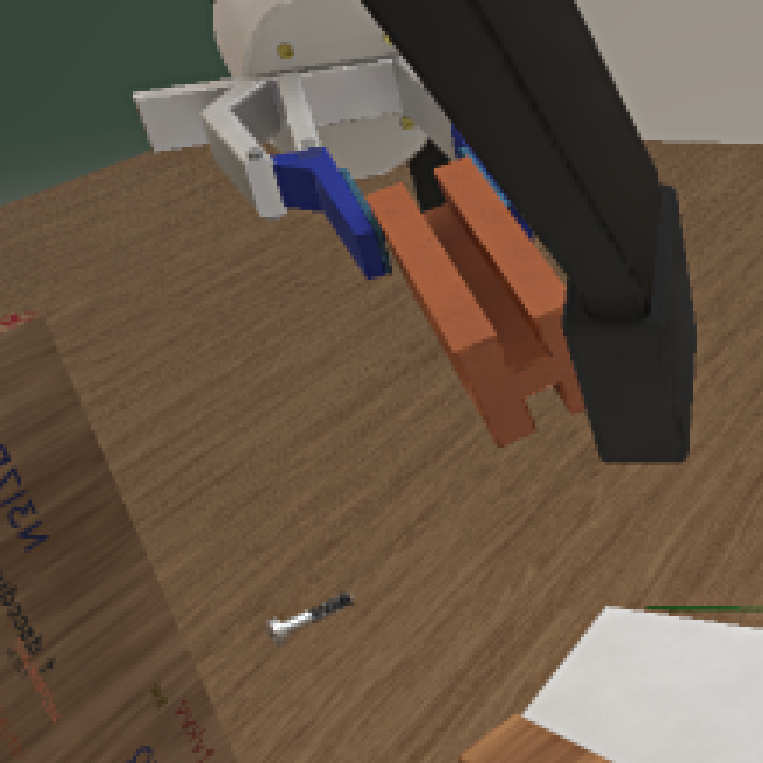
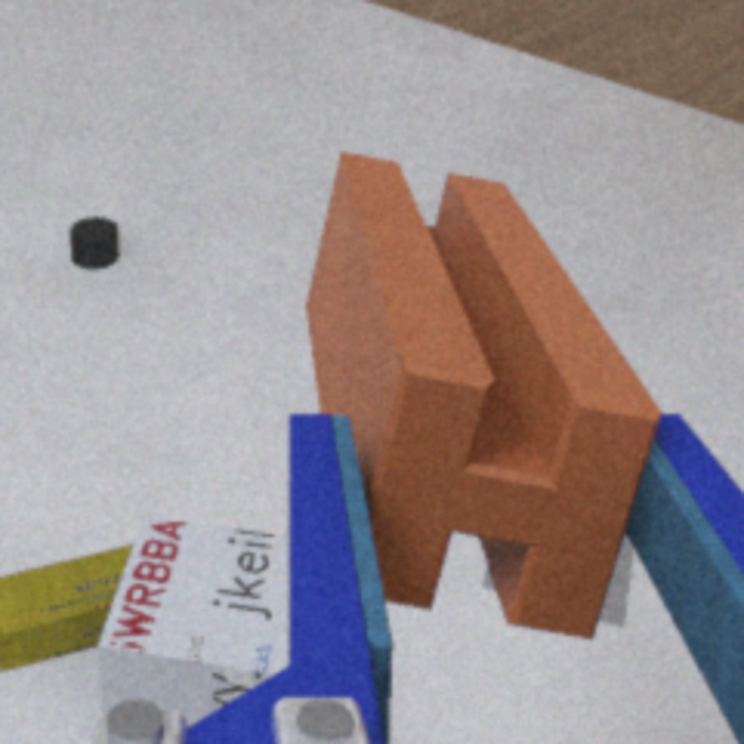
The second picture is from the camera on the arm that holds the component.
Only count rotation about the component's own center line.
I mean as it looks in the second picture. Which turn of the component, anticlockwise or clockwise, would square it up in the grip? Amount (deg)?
11° anticlockwise
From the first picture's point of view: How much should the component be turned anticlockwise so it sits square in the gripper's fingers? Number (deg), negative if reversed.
-11
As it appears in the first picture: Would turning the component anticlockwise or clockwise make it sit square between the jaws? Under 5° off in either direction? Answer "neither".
clockwise
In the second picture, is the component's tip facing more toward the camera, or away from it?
away
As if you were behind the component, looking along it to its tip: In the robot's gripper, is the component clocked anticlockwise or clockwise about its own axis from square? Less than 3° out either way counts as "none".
clockwise
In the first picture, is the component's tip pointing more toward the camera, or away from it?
toward
